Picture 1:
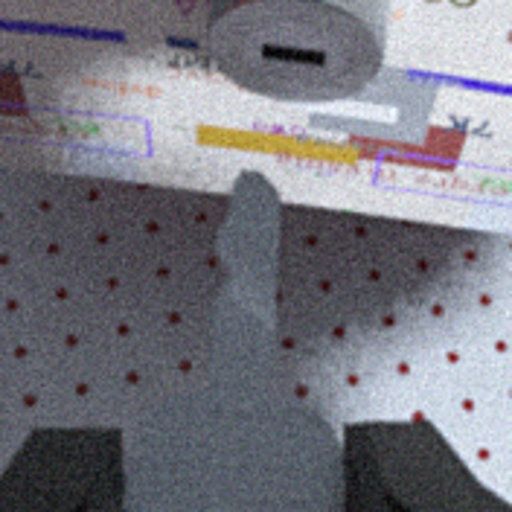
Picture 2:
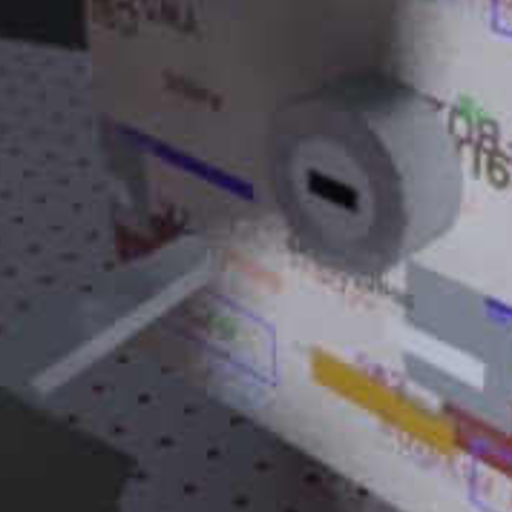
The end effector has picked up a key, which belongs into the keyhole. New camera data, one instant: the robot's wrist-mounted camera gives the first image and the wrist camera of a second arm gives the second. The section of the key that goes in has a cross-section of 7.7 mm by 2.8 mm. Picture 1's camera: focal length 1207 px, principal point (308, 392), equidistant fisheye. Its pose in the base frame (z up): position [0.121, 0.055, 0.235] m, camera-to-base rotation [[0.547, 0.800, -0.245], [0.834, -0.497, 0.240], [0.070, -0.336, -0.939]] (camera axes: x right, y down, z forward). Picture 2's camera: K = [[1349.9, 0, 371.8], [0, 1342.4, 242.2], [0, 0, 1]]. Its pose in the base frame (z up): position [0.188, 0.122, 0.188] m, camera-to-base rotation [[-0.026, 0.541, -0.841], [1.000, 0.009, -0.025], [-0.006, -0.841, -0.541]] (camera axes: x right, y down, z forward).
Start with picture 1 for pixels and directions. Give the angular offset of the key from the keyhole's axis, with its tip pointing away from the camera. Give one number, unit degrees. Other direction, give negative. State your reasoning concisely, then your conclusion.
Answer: If it were straight, the key would be seen about 60° from end-on
It's seen about 61° from end-on
Its tail end leans 61 - 60 = 1° away from the camera, so its tip points toward the camera
=> -1

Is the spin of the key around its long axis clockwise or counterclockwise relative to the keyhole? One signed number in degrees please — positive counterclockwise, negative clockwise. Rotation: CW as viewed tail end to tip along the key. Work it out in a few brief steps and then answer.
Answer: Across its tip, its midline runs from (241, 174) to (259, 175)
Matched to the keyhole, that would run from (241, 174) to (259, 175)
So it's rolled about 0°
=> 0

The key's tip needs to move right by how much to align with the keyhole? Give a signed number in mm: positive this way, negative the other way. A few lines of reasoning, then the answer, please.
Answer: Tip at (250, 175), keyhole at (293, 54)
Gap along the axis ≈ 19.1 mm
Pushed straight in, it lands at (270, 53)
Its miss has a component of 23.0 px left
Scale that way ≈ 7.54 px/mm
Offset = 23.0 / 7.54 = 3.1 mm
=> 3.1

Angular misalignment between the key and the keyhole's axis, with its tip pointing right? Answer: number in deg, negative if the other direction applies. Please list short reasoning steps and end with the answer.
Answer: Tip at (250, 175)
30 mm back along its center line: (238, 402)
If it were straight, that would be at (214, 398)
The difference has a component of 24.0 px right
At about 8.64 px/mm, that's 24.0 / 8.64 = 2.8 mm
Its tail end leans asin(2.8 / 30) = 5° that way, so its tip points left
=> -5
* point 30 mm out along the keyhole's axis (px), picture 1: (263, 254)
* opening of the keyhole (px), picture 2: (332, 190)
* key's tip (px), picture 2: (200, 247)
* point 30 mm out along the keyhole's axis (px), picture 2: (144, 296)
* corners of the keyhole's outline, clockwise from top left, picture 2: (307, 166), (358, 189), (358, 214), (307, 191)
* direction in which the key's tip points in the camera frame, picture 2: [0.59, -0.46, 0.67]
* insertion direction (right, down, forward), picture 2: [0.66, -0.41, 0.63]
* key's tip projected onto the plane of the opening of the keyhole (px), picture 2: (314, 184)
